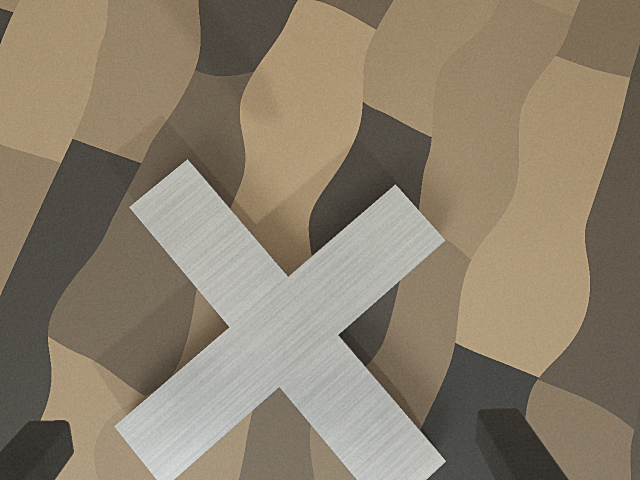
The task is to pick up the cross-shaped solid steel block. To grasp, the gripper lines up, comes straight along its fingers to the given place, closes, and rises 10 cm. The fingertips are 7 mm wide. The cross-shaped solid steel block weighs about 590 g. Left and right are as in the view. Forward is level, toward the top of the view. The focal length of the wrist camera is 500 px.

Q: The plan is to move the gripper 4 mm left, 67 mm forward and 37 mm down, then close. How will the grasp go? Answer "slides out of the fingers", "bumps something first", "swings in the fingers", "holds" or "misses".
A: misses
